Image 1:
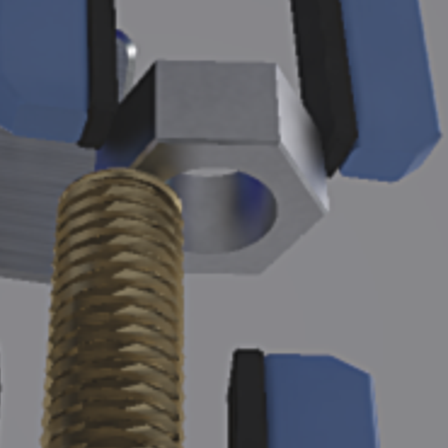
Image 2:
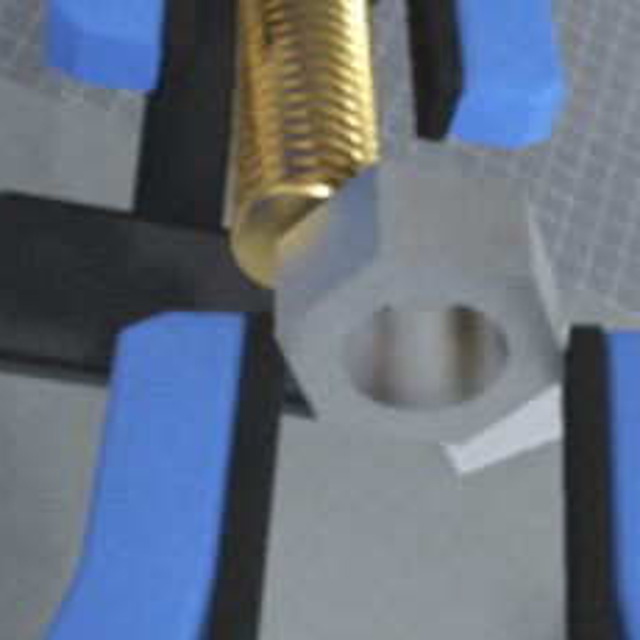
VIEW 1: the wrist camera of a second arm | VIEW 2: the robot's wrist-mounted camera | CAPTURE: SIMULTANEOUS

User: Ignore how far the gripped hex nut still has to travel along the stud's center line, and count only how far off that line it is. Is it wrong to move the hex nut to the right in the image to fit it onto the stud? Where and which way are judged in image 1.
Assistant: Yes
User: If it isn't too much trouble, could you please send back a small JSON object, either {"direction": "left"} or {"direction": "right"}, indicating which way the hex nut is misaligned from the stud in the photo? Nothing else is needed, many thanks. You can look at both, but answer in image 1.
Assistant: {"direction": "right"}
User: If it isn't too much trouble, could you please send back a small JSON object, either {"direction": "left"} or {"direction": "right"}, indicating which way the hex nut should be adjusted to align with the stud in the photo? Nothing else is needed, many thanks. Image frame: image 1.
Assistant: {"direction": "left"}
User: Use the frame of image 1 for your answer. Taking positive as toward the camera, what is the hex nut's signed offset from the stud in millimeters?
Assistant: -1.3 mm
